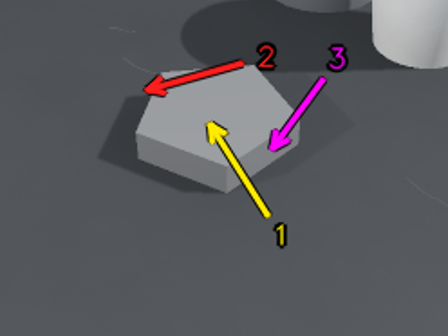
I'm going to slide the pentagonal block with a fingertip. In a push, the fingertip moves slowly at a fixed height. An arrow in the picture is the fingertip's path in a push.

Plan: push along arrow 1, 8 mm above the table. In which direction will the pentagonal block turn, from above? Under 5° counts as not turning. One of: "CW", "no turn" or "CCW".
CW
